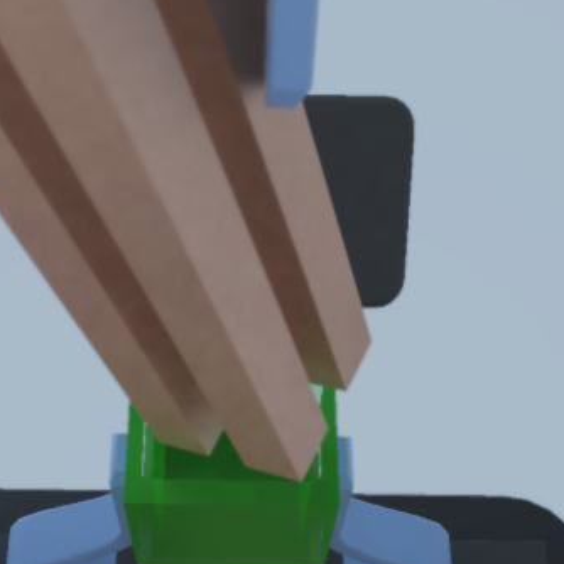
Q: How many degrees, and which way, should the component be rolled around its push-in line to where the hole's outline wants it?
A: 26.3° counterclockwise.

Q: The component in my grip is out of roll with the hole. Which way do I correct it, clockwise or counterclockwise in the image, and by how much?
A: Counterclockwise, by 26.3°.

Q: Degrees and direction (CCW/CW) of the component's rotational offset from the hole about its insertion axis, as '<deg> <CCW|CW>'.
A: 26.3 CW

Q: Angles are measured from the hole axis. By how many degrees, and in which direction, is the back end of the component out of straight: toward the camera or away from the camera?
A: 3.4°, away from the camera

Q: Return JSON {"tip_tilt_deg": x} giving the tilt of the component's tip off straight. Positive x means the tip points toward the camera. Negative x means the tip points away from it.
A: {"tip_tilt_deg": 3.4}

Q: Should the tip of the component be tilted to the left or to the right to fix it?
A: The tip should be tilted to the left.

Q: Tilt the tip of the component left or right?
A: Left

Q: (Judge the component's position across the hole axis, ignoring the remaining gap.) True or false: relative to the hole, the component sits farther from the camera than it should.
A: False

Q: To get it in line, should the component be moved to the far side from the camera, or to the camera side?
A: To the far side from the camera, 3 mm.

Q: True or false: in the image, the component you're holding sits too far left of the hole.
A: False
